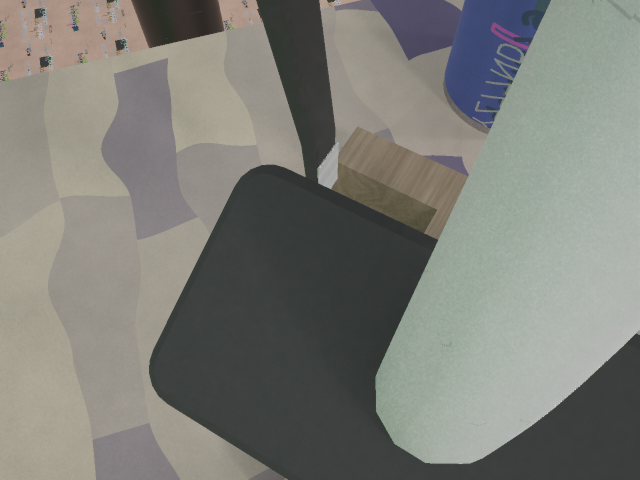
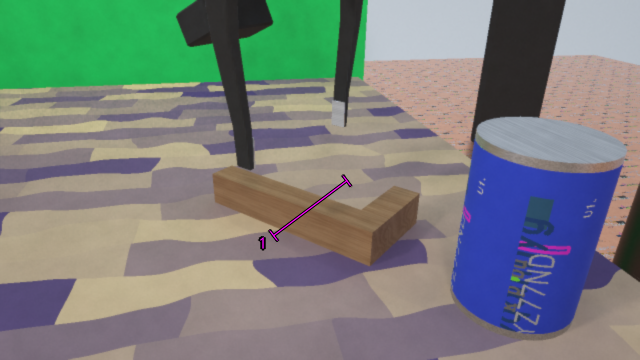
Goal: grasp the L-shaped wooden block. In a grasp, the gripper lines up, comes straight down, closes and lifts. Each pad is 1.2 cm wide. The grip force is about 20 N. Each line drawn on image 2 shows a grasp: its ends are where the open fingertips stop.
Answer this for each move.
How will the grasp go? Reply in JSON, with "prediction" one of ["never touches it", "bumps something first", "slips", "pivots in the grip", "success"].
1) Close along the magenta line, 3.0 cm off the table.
{"prediction": "never touches it"}
